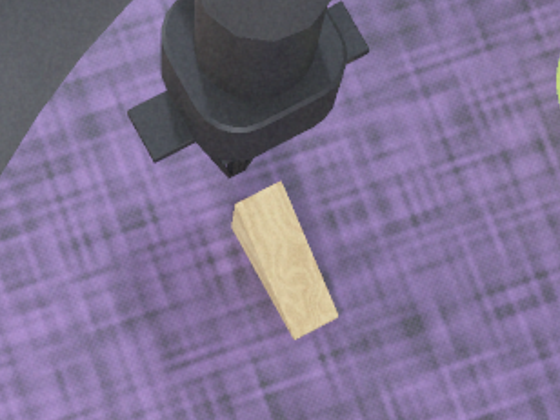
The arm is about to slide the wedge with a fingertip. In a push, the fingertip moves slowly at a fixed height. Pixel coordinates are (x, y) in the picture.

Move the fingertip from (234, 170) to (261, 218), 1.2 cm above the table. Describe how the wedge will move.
It slides along with almost no turn.
